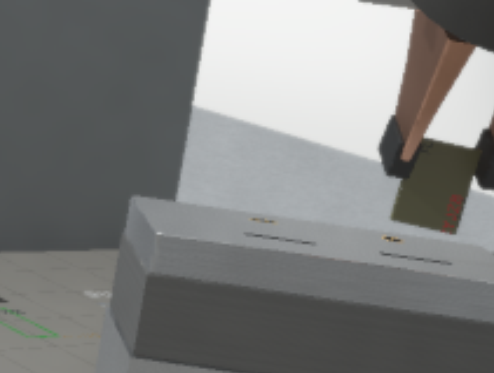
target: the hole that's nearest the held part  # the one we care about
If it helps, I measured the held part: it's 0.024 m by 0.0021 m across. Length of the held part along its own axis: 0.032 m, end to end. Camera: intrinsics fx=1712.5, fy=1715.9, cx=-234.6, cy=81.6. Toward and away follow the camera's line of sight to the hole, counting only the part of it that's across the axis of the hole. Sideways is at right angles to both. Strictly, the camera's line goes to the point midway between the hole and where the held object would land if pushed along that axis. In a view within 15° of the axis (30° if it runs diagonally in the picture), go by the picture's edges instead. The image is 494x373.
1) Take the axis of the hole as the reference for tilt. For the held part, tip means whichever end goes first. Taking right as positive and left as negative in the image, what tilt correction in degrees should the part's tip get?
5°
